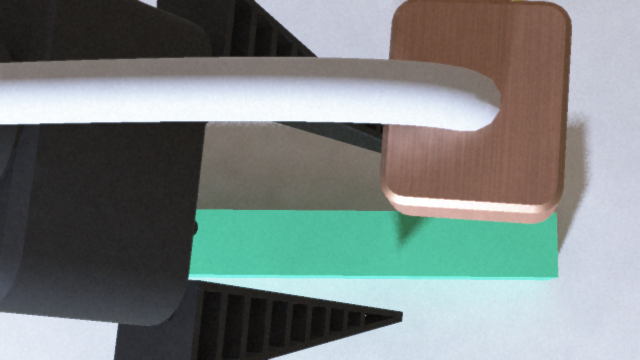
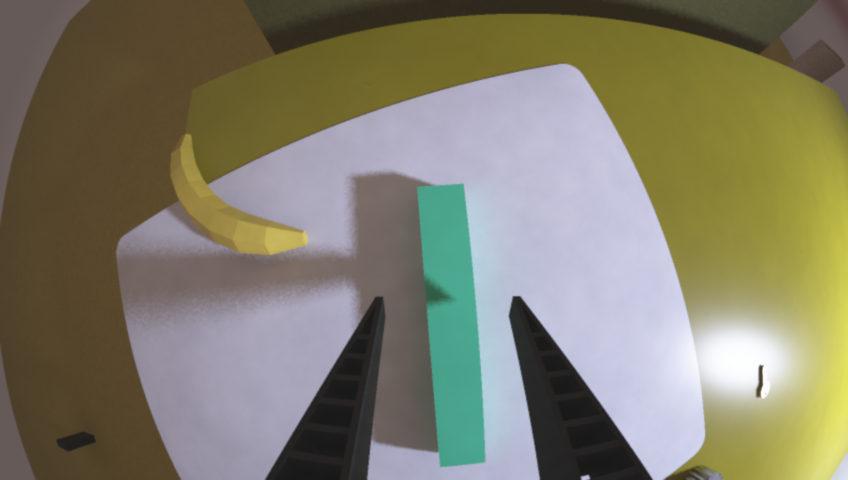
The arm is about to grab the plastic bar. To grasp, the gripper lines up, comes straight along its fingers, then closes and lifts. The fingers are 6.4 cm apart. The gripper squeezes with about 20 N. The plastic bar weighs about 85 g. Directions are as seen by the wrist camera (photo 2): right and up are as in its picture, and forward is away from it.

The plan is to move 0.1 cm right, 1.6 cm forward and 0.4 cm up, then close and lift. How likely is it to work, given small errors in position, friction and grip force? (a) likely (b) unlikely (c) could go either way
c

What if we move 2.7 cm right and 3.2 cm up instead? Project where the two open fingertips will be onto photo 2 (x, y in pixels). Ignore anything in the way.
[439, 244] and [560, 244]

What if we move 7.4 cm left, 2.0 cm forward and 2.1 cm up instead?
[268, 260] and [370, 262]

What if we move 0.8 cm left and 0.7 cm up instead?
[368, 294] and [495, 294]

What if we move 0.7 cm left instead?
[370, 306] and [496, 306]
